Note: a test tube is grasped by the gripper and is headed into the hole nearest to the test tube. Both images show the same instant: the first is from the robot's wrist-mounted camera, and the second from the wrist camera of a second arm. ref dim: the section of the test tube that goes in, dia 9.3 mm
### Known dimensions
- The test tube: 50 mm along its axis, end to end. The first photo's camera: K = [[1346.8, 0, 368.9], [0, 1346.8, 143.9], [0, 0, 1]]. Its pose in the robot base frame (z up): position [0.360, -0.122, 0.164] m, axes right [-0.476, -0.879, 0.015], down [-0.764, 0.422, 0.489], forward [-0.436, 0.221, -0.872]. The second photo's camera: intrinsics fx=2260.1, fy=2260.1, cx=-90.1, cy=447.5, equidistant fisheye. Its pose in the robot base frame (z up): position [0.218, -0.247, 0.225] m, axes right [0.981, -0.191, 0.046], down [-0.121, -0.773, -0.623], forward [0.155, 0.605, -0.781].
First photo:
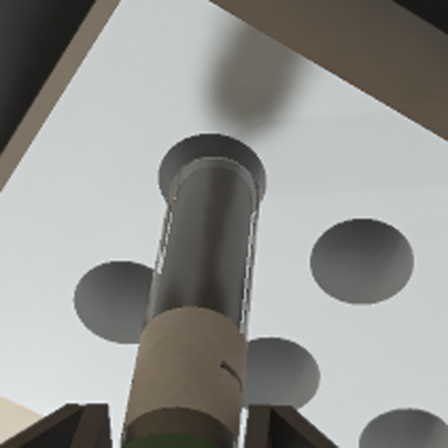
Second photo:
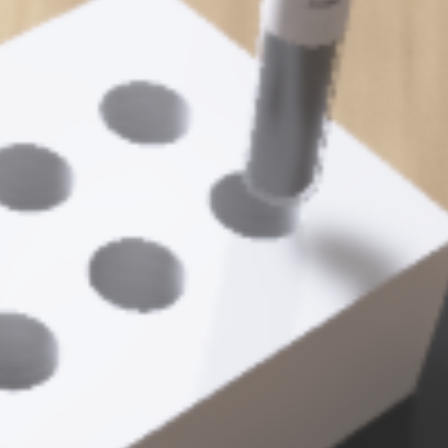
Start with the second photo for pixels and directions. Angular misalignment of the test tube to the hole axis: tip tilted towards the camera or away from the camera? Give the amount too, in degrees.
0 degrees
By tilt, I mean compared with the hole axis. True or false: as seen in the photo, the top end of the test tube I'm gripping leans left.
True
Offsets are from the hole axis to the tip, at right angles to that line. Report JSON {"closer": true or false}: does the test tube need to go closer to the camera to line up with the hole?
{"closer": false}
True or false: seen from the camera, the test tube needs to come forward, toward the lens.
False
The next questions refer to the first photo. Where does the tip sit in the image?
(215, 190)
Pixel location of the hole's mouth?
(212, 180)
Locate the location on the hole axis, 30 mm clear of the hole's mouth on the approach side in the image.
(182, 356)
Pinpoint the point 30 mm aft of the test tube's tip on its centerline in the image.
(187, 391)
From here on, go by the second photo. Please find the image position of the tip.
(279, 181)
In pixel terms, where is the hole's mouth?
(256, 204)
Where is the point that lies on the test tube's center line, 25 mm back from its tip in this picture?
(305, 14)
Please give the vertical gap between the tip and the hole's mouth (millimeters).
5.4 mm
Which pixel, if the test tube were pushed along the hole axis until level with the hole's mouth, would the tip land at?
(271, 214)
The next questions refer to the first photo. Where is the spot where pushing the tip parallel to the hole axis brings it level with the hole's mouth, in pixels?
(219, 164)
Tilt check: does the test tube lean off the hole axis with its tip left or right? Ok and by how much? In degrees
left, 1 degree
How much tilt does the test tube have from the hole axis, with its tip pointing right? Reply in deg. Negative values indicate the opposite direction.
-1
